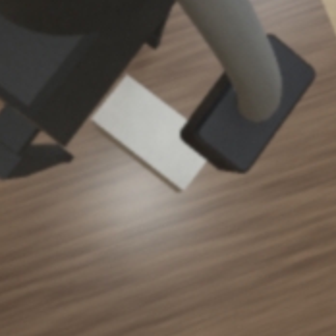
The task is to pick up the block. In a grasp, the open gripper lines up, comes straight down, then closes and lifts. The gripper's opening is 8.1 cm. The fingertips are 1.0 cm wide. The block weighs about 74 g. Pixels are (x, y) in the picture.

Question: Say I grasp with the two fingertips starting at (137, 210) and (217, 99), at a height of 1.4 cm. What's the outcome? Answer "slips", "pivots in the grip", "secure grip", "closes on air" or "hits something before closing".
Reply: secure grip
